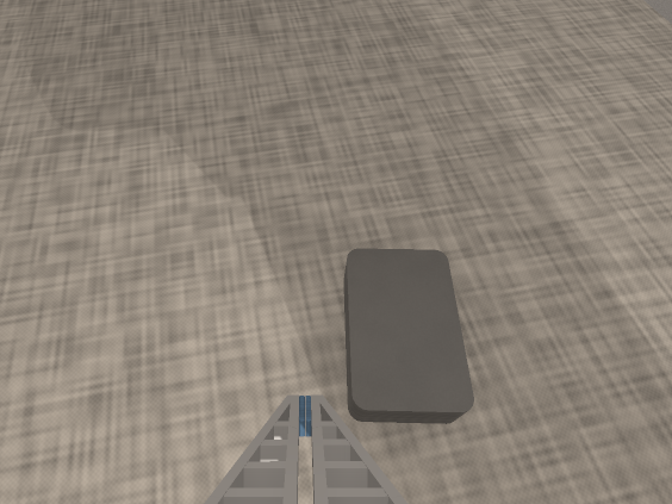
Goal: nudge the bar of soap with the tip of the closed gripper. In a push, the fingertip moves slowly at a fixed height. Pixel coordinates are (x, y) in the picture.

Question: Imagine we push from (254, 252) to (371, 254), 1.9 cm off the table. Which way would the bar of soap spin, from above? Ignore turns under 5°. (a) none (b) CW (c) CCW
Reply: b
